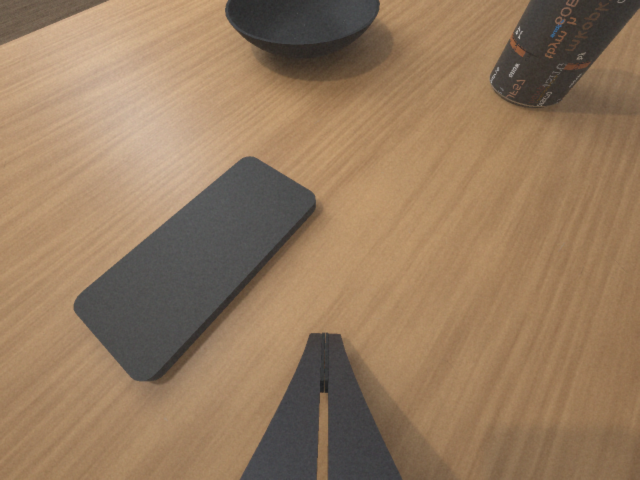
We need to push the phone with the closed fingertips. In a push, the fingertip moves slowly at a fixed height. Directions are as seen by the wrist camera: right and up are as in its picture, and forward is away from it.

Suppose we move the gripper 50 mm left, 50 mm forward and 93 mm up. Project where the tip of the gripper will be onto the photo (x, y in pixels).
(256, 186)

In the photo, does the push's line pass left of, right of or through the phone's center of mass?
Right of it

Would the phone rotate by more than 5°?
Yes.

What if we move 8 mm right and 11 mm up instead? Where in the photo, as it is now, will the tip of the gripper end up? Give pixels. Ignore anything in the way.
(339, 318)
